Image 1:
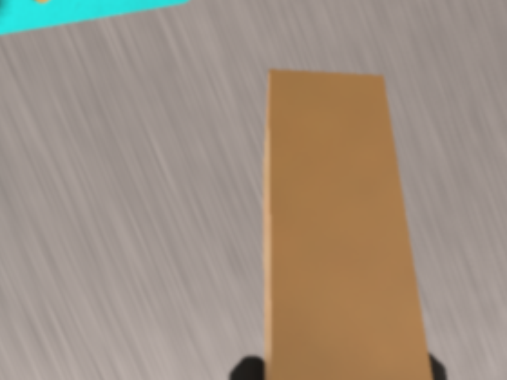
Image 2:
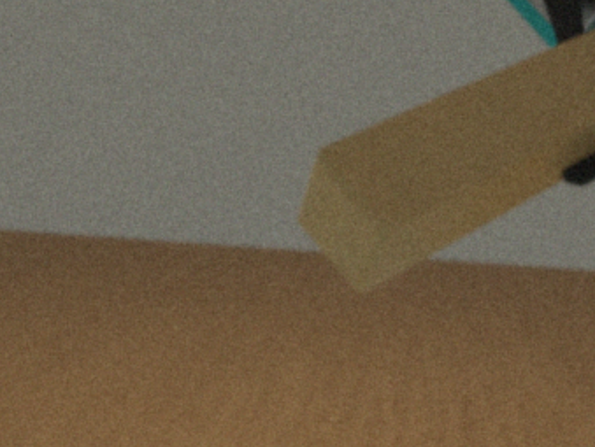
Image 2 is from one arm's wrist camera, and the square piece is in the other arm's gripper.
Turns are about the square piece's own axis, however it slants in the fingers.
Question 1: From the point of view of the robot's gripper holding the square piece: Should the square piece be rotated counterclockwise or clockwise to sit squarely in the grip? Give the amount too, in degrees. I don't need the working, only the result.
6° counterclockwise
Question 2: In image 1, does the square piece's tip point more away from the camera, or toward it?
Away
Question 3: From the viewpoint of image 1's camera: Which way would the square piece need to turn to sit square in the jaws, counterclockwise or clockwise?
Counterclockwise
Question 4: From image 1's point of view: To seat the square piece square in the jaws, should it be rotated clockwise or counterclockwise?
Counterclockwise
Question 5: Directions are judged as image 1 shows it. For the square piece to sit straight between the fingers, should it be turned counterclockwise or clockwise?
Counterclockwise
